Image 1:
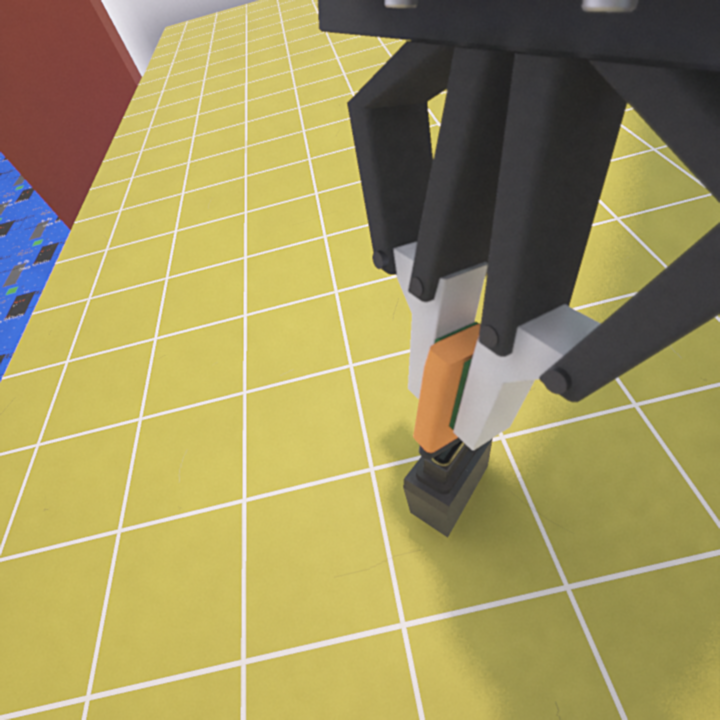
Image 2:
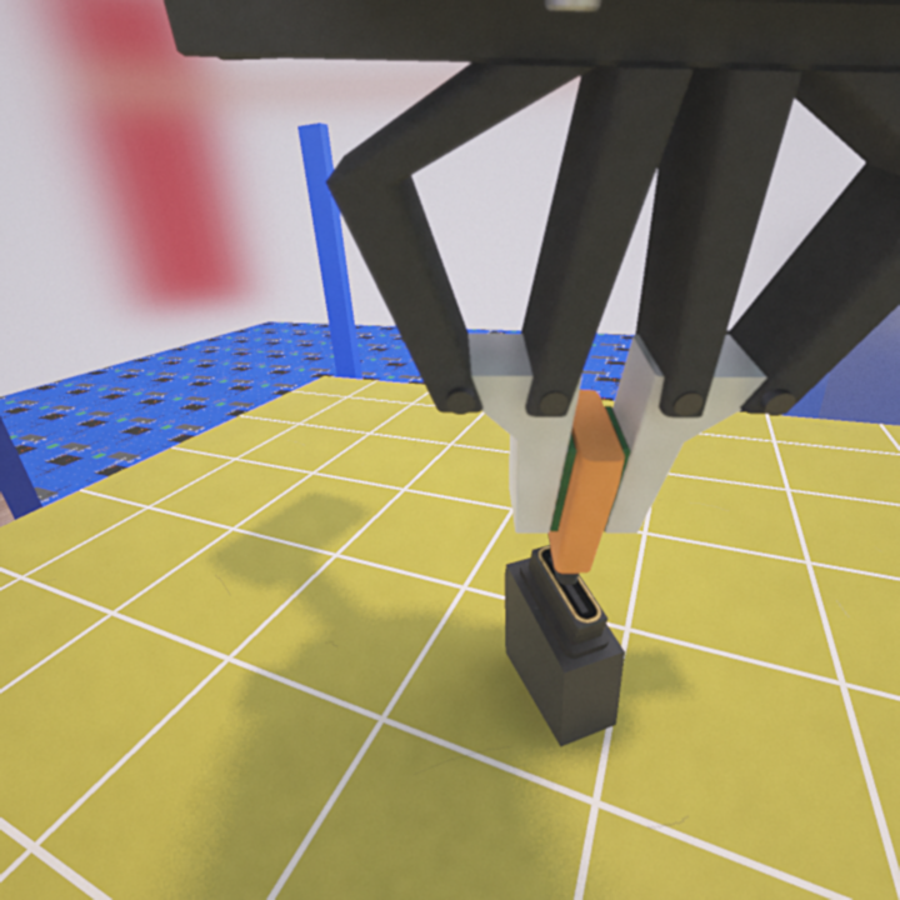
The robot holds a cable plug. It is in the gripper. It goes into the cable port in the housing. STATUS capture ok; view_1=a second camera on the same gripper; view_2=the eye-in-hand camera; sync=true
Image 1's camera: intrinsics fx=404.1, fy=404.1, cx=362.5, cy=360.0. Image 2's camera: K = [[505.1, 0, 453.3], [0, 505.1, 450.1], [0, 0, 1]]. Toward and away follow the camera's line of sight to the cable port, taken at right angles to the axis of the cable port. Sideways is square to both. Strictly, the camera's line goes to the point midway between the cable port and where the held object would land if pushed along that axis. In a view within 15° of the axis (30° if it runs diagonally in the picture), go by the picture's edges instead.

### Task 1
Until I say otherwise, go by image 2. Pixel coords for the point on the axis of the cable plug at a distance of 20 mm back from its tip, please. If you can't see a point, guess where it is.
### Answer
(574, 491)
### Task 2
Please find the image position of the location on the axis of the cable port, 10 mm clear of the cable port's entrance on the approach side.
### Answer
(575, 555)
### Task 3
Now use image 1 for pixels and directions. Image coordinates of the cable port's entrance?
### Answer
(454, 439)
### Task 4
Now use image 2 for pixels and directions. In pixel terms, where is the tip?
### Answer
(560, 548)
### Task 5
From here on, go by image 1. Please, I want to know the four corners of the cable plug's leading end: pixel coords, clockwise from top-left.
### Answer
(415, 450), (466, 421), (477, 431), (426, 462)
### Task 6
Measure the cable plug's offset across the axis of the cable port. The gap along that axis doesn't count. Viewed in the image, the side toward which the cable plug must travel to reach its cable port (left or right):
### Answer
Right
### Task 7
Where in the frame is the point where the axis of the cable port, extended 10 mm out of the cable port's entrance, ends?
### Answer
(458, 419)
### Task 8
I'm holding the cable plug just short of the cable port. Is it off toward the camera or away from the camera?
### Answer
It's off toward the camera.
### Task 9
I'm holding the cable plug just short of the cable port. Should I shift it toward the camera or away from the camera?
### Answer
I should shift it away from the camera.
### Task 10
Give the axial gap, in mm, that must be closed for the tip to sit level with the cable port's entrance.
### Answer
5.5 mm
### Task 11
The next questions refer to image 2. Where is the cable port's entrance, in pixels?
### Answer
(568, 581)
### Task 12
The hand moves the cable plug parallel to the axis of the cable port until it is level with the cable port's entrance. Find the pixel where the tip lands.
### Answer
(556, 563)
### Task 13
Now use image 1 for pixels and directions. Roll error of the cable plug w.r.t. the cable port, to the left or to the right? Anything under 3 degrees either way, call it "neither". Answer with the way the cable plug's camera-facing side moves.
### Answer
Left
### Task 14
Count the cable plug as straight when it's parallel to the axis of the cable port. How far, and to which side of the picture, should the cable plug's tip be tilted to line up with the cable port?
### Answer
1.8° to the right
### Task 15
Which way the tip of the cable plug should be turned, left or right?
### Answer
It should be turned to the right.
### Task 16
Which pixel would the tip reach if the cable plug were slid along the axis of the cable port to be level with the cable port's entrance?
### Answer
(445, 451)
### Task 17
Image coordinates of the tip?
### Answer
(447, 440)
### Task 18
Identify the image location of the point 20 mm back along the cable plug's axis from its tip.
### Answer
(458, 394)
